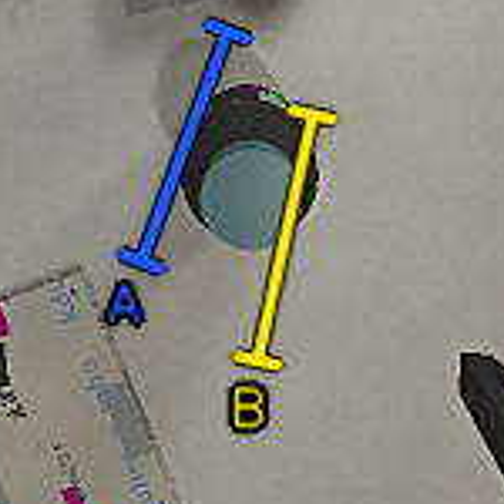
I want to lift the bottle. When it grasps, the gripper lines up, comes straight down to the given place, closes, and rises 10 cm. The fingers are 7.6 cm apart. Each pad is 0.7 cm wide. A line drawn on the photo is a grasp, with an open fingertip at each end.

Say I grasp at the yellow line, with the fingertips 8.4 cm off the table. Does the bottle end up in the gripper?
No.
